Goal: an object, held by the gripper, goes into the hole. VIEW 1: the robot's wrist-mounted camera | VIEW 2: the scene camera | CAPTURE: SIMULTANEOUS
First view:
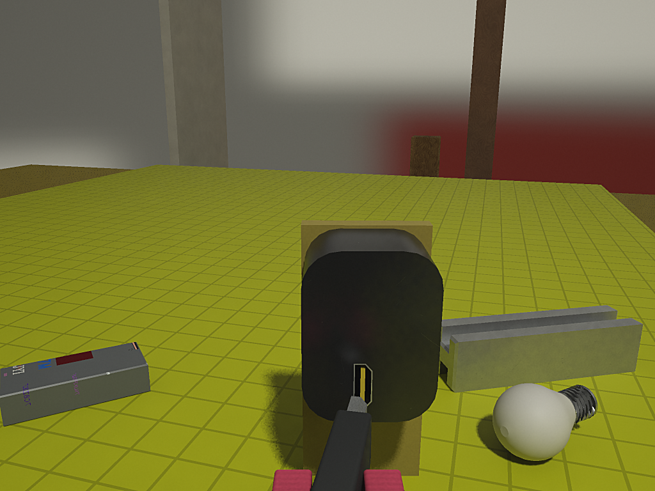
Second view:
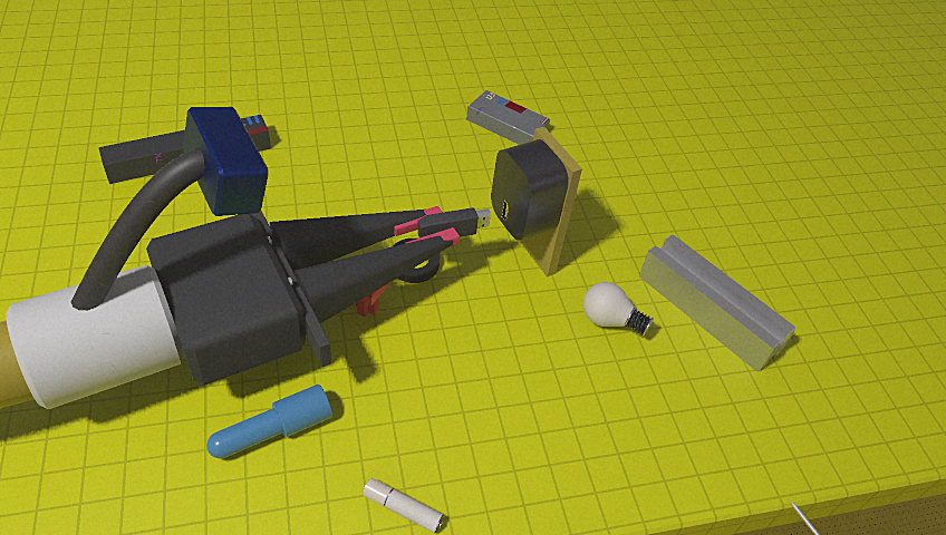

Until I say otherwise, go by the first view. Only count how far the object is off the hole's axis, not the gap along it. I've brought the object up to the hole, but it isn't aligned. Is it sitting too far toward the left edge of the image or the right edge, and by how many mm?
The left edge, 2 mm

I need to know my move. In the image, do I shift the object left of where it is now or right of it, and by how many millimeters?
Right of it, 2 mm

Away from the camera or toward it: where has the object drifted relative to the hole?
Away from it

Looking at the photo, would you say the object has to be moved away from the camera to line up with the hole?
No

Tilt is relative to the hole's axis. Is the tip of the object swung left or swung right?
It's swung right.

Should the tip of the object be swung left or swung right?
It should be swung left.

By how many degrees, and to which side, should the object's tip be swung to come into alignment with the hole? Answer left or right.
11.6 degrees, left
